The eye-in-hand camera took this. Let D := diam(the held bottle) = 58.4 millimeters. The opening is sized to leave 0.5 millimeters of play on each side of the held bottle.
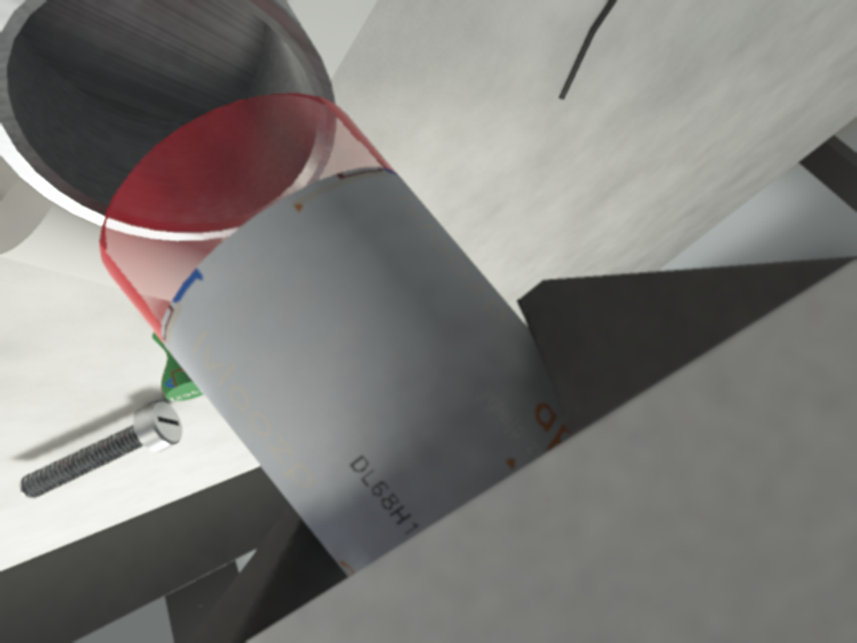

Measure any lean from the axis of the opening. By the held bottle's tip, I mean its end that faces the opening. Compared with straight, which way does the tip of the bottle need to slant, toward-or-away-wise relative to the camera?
Away from the camera
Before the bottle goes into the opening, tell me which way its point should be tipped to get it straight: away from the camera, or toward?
Away
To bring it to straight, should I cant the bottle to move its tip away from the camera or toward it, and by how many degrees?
Tip away from the camera, 13°
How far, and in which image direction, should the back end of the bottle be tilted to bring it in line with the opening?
16° to the left
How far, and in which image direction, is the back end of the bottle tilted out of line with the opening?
16° to the right
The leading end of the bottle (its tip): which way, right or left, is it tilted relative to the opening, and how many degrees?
Left, 16°
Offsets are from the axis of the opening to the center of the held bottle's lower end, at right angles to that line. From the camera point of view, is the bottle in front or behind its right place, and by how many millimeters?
Behind, 1.7 mm
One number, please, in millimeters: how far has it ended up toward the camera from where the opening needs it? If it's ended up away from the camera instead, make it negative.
-1.7 mm
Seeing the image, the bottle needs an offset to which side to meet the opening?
The left
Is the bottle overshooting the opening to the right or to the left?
right
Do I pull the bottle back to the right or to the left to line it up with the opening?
left
